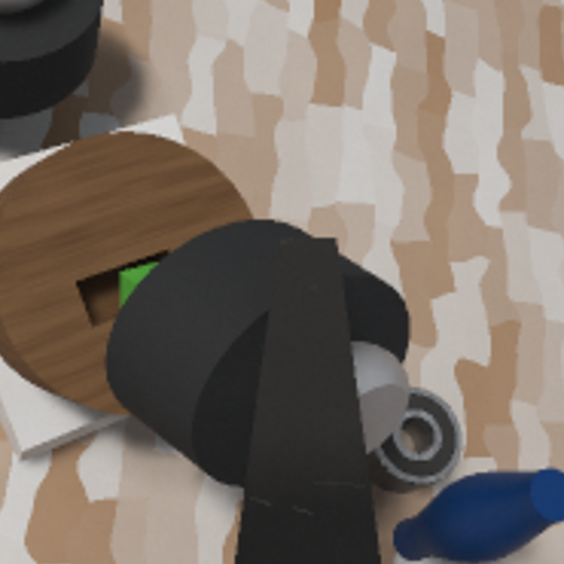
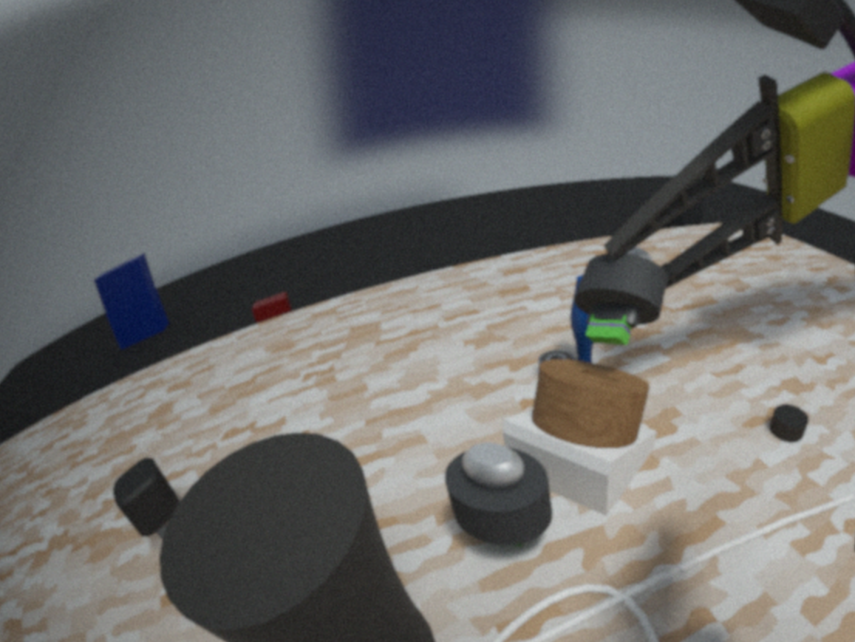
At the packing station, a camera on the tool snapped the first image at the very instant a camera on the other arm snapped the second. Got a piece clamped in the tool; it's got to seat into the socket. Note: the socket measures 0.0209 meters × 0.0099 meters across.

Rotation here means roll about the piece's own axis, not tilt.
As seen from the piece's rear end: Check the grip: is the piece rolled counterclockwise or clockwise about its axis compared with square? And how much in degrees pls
clockwise, 8°

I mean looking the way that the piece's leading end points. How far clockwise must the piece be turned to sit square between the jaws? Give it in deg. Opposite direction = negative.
-8
